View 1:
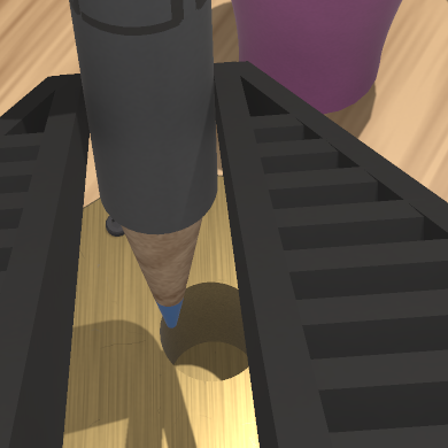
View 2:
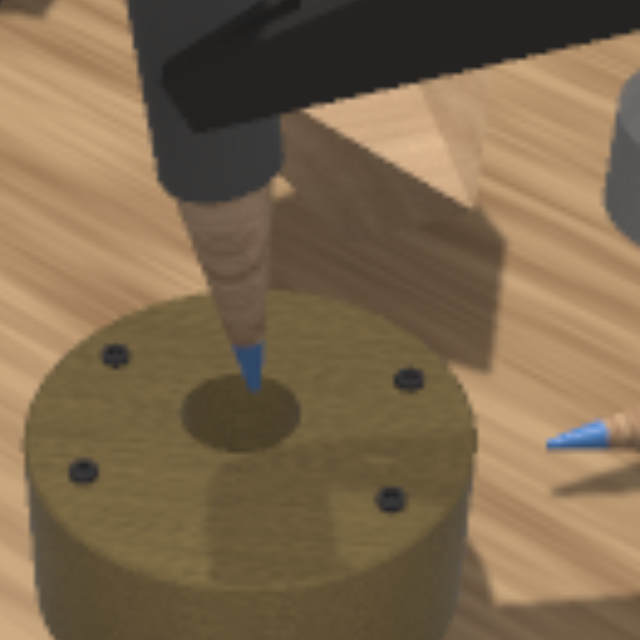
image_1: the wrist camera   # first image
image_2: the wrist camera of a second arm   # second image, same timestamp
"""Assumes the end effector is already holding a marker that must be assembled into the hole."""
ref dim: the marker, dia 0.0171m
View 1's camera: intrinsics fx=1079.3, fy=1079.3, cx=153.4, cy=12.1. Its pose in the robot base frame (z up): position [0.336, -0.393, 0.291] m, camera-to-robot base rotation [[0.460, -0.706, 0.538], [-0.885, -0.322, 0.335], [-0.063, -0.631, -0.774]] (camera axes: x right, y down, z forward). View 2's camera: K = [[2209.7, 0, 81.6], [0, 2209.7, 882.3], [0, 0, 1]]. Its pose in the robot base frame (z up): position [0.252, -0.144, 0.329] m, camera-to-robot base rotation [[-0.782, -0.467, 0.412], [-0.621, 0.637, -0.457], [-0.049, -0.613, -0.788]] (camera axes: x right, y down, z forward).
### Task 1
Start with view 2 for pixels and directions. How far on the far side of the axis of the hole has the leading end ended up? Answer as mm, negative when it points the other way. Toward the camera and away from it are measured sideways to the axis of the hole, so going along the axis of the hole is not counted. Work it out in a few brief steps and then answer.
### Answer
View 2: leading end at (254, 387), hole at (240, 412)
View 1: leading end at (171, 323), hole at (211, 330)
Let g be the gap along the axis, d the offset away from view 2's camera, and s the offset to the right in view 2
s ≈ 2.0 mm
In view 2 it looks 3.5 mm out along the axis: 0.76 g + 0.65 d = 3.5
In view 1 it looks -6.5 mm across the axis (right is positive): 0.99 d + 0.12 s = -6.5
Solving: g = 10.4 mm, d = -6.8 mm
Answer: -6.8
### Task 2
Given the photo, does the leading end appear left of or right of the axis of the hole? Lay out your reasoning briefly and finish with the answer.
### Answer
Leading end at (254, 387), hole at (240, 412)
Gap along the axis ≈ 10.3 mm
Pushed straight in, it lands at (253, 442)
Its miss has a component of 13.7 px right
Scale that way ≈ 6.68 px/mm
Offset = 13.7 / 6.68 = 2.1 mm
Answer: Right
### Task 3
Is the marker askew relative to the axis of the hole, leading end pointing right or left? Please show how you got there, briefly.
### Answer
Leading end at (254, 387)
50 mm back along its center line: (207, 78)
If it were straight, that would be at (259, 78)
The difference has a component of 52.5 px left
At about 7.84 px/mm, that's 52.5 / 7.84 = 6.7 mm
Its rear end leans asin(6.7 / 50) = 8° that way, so its leading end points right
Answer: Right
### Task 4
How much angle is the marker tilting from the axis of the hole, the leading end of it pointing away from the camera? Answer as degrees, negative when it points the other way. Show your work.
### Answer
If it were straight, the marker would be seen about 50° from end-on
It's seen about 52° from end-on
Its rear end leans 52 - 50 = 2° farther from the camera, so its leading end points closer to the camera
Answer: -2
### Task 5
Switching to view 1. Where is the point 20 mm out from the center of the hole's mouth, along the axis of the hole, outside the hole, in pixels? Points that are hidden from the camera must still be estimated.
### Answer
(208, 280)
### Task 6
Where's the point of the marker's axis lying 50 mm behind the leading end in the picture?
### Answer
(152, 126)
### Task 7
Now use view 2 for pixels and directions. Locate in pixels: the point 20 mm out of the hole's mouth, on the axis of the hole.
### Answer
(241, 303)
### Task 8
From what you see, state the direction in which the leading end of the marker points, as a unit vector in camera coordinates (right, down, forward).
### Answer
[0.18, 0.62, 0.76]
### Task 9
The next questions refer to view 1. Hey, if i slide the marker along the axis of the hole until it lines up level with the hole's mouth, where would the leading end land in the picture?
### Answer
(174, 347)
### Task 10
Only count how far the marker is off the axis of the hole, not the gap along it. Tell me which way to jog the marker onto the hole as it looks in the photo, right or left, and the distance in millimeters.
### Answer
Right, 6.7 millimeters
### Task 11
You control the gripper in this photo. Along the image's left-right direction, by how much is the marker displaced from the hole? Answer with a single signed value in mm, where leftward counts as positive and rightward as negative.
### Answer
+6.7 mm
